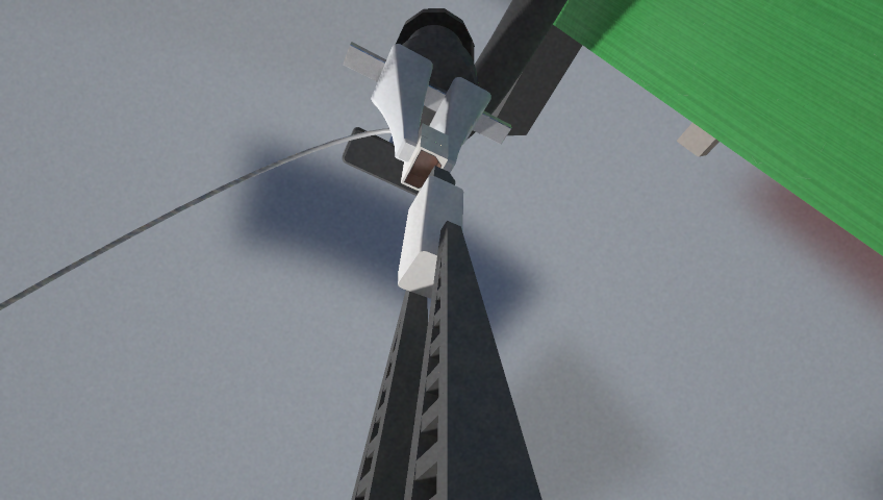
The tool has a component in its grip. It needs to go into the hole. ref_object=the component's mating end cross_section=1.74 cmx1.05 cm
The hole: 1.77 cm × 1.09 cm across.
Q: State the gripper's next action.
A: Tilt the component's back end 5° toward the viewer, pivoting on its tip. Shift the component 6.0 mm to the left and 3.8 mm away from the viewer. Then slide it straight in.
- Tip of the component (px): [437, 186]
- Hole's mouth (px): [423, 171]
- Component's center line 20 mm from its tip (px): [433, 217]
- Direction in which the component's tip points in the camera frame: [0.05, -0.70, 0.71]
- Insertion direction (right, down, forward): [0.01, -0.64, 0.77]
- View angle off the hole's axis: 30°
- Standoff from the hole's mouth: 17.5 mm
